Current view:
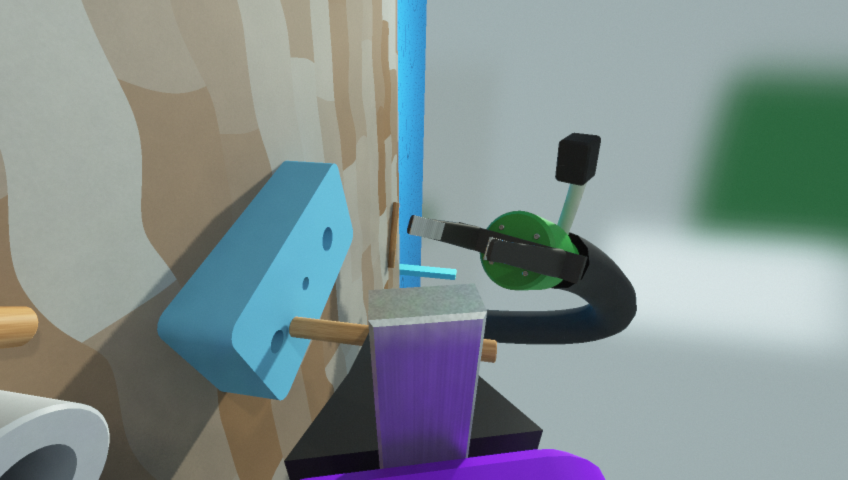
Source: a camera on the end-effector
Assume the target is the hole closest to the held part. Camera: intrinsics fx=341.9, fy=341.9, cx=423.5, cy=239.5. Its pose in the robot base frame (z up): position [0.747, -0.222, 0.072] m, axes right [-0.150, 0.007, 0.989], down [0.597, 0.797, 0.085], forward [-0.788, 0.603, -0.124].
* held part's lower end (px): [293, 326]
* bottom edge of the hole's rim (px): [274, 353]
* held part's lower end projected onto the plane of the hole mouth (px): [288, 326]
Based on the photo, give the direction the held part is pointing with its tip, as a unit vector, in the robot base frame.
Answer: [0.00, 0.00, -1.00]
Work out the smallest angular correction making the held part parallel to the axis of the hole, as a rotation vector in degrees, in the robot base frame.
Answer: [0, 0, 0]
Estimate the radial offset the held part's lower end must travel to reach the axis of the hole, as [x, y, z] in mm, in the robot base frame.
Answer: [6.7, -1.3, 0.0]
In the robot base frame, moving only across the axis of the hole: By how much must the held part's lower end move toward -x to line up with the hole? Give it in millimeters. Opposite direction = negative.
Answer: -6.7
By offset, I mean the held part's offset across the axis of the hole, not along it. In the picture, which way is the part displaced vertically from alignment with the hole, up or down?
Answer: Up
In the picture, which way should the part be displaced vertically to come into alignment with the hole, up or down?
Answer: Down
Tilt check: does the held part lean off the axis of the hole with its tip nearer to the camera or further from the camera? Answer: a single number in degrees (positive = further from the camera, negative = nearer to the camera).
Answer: 0
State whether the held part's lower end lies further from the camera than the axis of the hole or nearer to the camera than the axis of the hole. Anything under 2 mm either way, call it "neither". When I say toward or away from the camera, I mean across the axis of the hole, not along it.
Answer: further
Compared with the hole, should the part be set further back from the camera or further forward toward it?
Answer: Further forward
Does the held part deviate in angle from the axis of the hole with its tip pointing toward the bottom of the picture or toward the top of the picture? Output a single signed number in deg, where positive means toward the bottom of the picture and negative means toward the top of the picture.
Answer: 0
